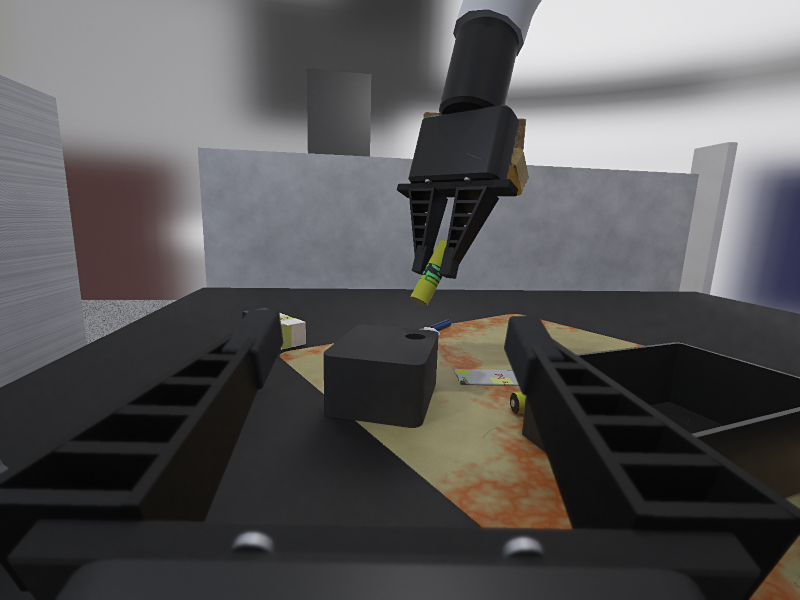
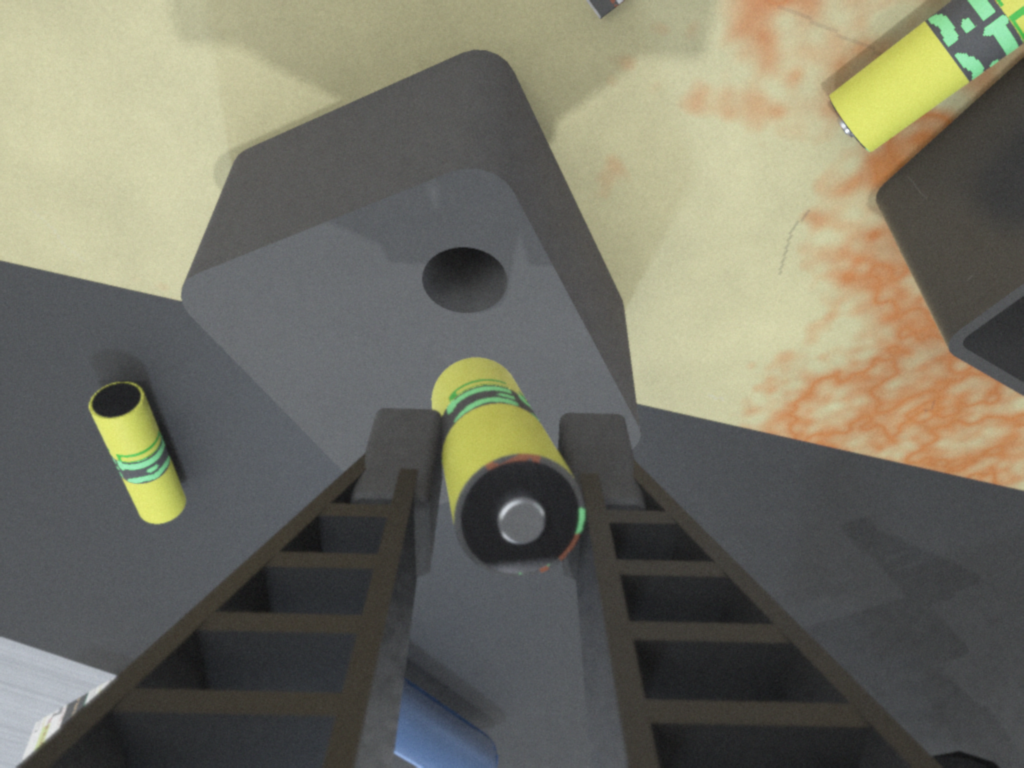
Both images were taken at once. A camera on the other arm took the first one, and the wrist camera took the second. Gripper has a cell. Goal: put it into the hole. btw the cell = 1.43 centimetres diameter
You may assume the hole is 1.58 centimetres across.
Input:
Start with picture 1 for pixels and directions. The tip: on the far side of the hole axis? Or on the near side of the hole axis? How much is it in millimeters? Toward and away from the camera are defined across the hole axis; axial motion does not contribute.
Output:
Near side, 3 mm
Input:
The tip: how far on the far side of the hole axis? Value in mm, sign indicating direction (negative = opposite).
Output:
-3
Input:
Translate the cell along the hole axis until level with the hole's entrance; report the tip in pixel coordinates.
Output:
(417, 337)
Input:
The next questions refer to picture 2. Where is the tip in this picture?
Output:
(475, 399)
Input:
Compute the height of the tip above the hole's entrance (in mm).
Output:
28 mm
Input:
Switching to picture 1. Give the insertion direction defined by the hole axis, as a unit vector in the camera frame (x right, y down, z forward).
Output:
[-0.03, 0.98, 0.20]
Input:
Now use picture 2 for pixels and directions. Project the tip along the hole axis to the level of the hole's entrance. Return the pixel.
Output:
(480, 287)
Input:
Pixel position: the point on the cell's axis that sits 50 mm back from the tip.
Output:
(520, 518)
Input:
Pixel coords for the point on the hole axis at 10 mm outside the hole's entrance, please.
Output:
(462, 317)
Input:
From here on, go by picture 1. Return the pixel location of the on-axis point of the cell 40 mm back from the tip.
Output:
(442, 255)
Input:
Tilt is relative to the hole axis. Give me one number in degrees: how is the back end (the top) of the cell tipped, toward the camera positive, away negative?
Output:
-24°
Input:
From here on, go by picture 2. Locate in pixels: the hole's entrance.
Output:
(464, 281)
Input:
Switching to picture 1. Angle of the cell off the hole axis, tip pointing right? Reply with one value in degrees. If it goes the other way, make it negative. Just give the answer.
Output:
-25
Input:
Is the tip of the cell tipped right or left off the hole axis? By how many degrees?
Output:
Left, 25°
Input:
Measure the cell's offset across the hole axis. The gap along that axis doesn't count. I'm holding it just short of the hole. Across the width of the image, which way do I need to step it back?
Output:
To the left.
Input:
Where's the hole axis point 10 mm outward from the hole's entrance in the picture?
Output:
(415, 323)
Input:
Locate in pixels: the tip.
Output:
(418, 301)
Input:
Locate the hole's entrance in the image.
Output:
(415, 336)
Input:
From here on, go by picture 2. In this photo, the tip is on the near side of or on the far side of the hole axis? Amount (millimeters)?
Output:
Far side, 1 mm
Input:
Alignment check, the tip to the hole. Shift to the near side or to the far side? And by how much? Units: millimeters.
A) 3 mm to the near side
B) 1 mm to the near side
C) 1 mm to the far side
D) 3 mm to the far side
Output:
B
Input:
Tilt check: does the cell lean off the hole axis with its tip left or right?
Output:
Left
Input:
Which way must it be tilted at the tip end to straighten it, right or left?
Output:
right
